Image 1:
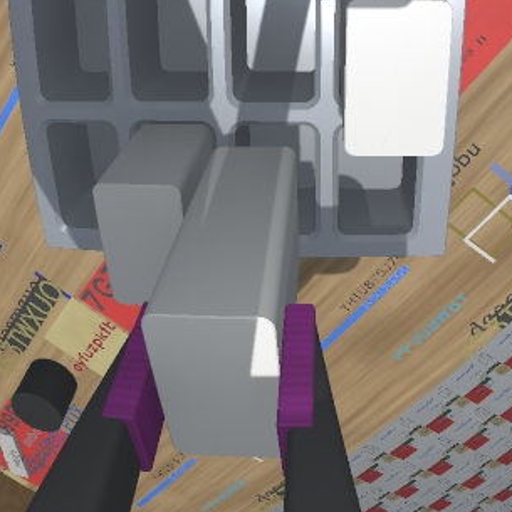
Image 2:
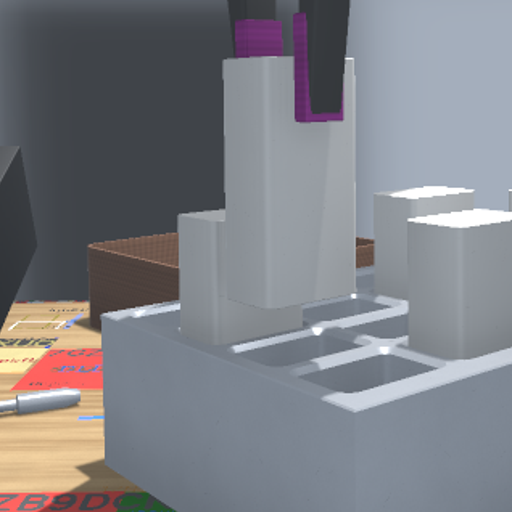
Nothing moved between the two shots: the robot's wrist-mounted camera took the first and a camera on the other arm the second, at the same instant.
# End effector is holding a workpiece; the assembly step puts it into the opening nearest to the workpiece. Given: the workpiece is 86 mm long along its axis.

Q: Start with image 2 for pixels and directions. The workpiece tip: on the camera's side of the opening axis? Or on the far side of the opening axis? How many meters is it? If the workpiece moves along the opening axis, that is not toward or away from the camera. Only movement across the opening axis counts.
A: 0.0040 m to the far side
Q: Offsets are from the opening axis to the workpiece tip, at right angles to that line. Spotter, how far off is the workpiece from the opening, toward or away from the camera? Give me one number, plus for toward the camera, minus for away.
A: -4.0 mm
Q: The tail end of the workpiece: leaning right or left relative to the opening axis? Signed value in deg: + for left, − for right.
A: 0
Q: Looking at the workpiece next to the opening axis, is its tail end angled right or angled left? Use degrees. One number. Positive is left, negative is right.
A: 0
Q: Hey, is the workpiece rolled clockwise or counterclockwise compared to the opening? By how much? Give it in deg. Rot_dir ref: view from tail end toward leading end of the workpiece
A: 1° counterclockwise
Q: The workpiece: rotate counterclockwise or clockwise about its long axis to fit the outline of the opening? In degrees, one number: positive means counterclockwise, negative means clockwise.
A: -1
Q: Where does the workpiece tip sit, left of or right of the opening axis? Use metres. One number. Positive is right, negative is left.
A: -0.0026
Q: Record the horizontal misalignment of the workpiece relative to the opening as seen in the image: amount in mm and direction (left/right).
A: 2.6 mm left
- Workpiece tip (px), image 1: [257, 206]
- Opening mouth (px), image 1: [275, 184]
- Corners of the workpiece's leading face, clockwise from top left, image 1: [211, 146], [295, 146], [300, 260], [223, 260]
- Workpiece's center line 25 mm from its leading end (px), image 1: [248, 246]
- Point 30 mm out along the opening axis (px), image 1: [268, 227]
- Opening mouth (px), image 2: [300, 345]
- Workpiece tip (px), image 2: [292, 295]
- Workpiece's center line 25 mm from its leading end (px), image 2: [291, 227]
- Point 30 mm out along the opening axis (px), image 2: [298, 263]
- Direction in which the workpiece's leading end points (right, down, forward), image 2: [0.01, 1.00, 0.05]
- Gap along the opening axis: 0.0173 m
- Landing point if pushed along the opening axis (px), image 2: [292, 342]
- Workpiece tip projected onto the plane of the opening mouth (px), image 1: [262, 183]
